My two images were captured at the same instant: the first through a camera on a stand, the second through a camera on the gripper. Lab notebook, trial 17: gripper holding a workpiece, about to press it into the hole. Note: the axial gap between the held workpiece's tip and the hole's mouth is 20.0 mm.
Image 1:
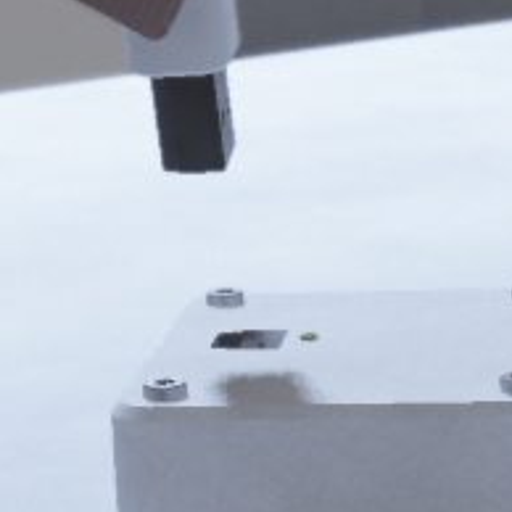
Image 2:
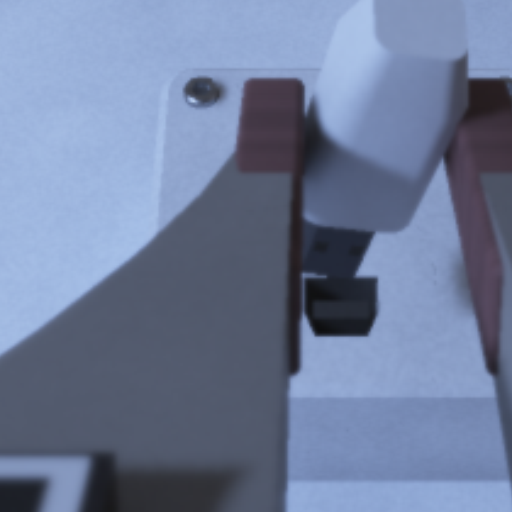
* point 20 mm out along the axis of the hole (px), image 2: (344, 207)
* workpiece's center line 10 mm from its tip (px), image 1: (187, 76)
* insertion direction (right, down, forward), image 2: [0.00, 0.64, 0.77]
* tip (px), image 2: (326, 246)
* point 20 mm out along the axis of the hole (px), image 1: (239, 163)
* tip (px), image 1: (199, 161)
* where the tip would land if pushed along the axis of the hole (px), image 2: (324, 342)
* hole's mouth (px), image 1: (248, 339)
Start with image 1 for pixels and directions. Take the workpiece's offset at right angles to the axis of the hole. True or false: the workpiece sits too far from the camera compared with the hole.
True
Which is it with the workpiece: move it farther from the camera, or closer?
Move it closer to the camera, 3 mm.
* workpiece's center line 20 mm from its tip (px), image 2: (372, 135)
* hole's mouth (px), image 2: (341, 305)
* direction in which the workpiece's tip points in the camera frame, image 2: [-0.21, 0.60, 0.78]
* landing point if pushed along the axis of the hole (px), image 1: (208, 336)
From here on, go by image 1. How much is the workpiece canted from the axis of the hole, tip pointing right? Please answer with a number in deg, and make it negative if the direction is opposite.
4
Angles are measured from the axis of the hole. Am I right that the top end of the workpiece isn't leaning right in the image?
Yes
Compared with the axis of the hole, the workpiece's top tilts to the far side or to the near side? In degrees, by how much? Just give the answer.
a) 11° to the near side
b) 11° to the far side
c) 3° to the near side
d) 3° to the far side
a
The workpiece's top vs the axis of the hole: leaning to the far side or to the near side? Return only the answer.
near side
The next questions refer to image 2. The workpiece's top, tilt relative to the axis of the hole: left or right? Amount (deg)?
12° right
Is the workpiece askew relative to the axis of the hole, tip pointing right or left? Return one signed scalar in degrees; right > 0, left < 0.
-12
